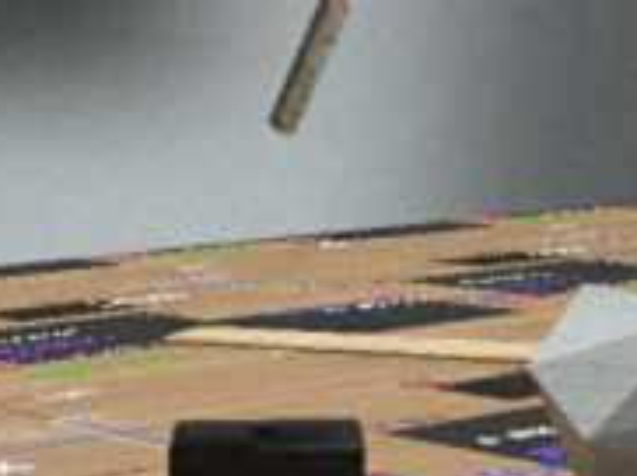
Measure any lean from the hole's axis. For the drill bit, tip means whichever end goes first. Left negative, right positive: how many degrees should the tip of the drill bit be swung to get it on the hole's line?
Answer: 22.6°

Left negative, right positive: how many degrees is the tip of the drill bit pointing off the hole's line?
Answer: -22.6°

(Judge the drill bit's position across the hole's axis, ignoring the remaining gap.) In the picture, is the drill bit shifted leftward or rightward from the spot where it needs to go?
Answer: It's shifted rightward.

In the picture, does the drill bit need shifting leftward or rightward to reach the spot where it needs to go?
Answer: It needs shifting leftward.

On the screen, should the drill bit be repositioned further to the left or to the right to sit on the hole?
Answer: It should be repositioned further to the left.
